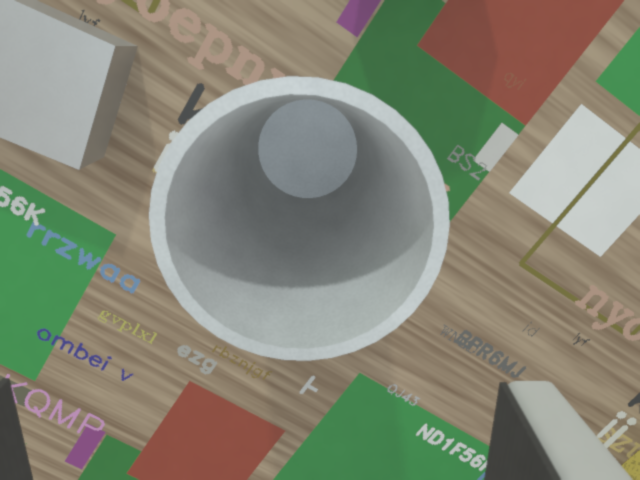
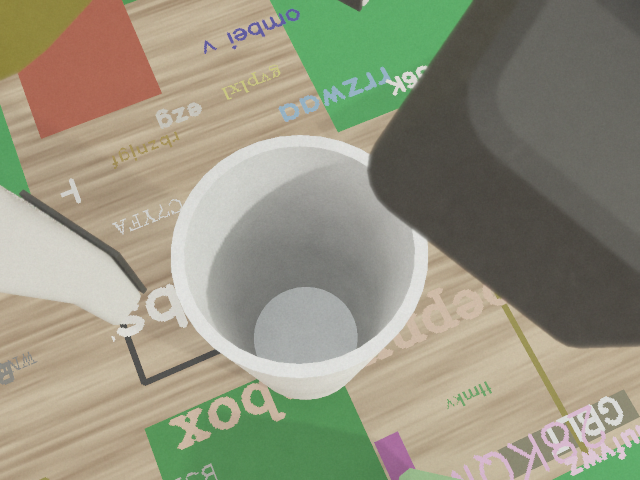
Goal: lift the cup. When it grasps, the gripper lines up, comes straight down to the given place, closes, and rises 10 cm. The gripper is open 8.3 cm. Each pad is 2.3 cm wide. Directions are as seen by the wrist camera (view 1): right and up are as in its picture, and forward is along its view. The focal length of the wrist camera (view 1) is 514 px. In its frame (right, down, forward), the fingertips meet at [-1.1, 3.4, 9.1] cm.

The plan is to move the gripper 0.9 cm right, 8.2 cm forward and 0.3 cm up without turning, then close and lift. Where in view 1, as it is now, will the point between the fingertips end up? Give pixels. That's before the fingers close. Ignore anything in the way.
[314, 332]

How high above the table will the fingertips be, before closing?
6.3 cm

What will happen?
The fingers miss it, and close on air.
